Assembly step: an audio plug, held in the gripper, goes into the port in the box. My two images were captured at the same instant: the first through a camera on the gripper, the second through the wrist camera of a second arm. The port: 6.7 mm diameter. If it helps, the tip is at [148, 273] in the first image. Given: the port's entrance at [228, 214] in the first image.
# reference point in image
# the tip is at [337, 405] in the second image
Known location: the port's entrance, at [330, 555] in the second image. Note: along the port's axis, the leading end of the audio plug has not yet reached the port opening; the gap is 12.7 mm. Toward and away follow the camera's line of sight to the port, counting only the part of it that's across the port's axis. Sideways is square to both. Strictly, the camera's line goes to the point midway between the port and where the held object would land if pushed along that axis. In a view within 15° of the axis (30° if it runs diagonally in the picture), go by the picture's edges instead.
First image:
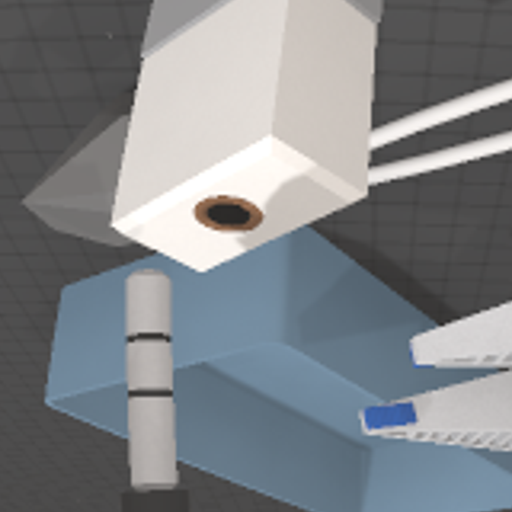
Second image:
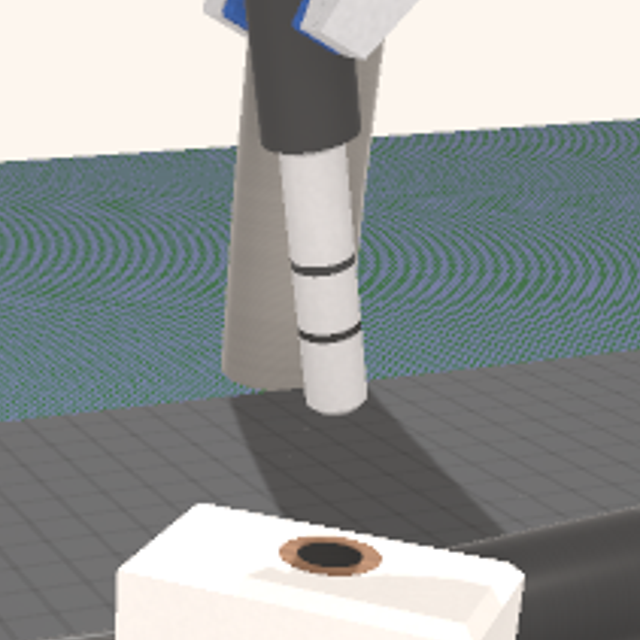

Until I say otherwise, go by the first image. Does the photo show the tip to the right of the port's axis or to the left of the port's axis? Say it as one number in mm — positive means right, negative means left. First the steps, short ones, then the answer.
Tip at [148, 273], port at [228, 214]
Gap along the axis ≈ 12.7 mm
Pushed straight in, it lands at [159, 195]
Its miss has a component of 70.7 px left
Scale that way ≈ 6.71 px/mm
Offset = 70.7 / 6.71 = 10.5 mm
Answer: -10.5

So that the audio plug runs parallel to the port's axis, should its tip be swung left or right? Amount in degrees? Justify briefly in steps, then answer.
Tip at [148, 273]
30 mm back along its center line: [154, 491]
If it were straight, that would be at [124, 483]
The difference has a component of 29.7 px right
At about 7.48 px/mm, that's 29.7 / 7.48 = 4.0 mm
Its rear end leans asin(4.0 / 30) = 8° that way, so its tip points left
Answer: 8° right

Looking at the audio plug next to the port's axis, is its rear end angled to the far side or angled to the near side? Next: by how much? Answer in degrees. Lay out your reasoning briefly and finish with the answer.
If it were straight, the audio plug would be seen about 63° from end-on
It's seen about 76° from end-on
Its rear end leans 76 - 63 = 13° to the far side, so its tip points to the near side
Answer: 13° to the far side

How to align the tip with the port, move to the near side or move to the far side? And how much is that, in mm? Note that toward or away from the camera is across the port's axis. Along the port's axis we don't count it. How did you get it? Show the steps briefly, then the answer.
The first image: tip at [148, 273], port at [228, 214]
The second image: tip at [337, 405], port at [330, 555]
Let g be the gap along the axis, d the offset away from the first image's camera, and s the offset to the right in the first image
s ≈ -10.5 mm
In the first image it looks 9.3 mm out along the axis: 0.86 g + 0.51 d + 0.02 s = 9.3
In the second image it looks -0.7 mm across the axis (right is positive): -0.94 d + 0.33 s = -0.7
Solving: g = 12.8 mm, d = -2.9 mm
Answer: 2.9 mm to the far side

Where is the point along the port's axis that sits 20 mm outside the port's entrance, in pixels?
[215, 338]

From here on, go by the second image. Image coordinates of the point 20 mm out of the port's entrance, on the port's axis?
[347, 369]

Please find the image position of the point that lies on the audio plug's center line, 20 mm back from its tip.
[320, 230]

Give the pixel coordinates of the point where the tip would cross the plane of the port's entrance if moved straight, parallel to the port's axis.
[327, 515]
